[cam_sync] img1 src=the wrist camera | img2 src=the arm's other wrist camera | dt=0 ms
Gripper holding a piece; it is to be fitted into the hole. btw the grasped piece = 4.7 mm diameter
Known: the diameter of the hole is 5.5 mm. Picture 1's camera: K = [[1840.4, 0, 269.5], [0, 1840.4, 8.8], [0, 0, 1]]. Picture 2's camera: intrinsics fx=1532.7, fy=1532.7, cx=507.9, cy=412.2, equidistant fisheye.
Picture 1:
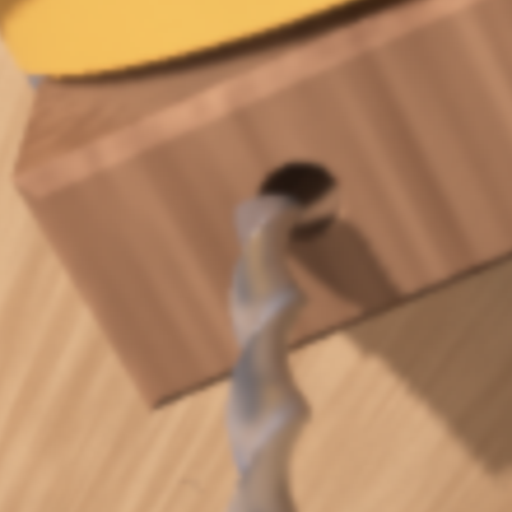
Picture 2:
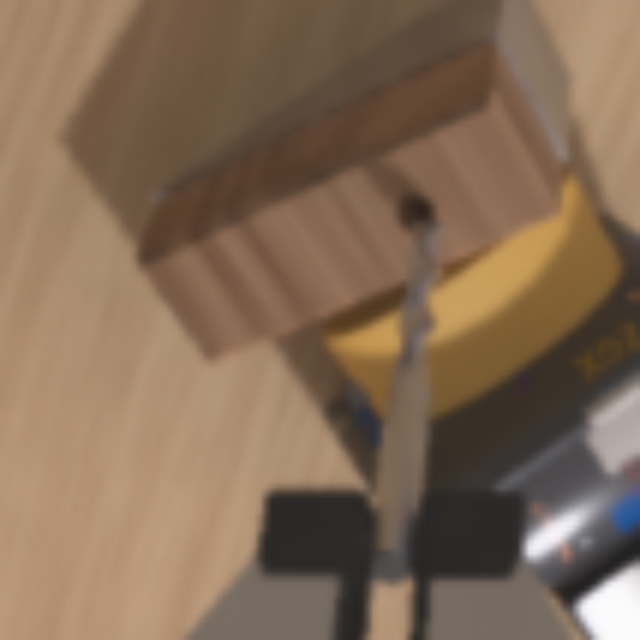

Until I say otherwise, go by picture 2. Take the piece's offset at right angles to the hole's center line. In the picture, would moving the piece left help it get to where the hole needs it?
Yes
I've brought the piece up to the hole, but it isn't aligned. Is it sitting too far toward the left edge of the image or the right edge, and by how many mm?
The right edge, 2 mm
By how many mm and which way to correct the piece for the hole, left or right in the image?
2 mm left
